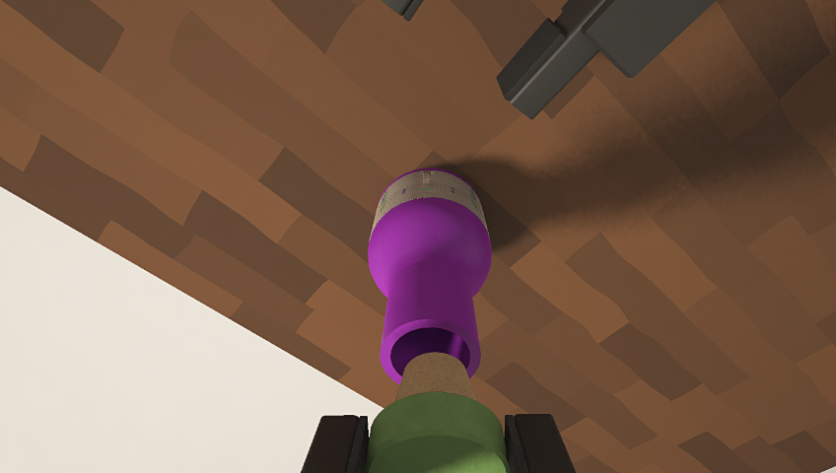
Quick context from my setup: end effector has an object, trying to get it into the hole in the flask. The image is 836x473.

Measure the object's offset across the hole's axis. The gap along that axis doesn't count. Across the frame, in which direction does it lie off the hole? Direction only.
right

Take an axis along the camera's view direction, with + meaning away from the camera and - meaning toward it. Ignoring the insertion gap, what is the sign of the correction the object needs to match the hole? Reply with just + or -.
-
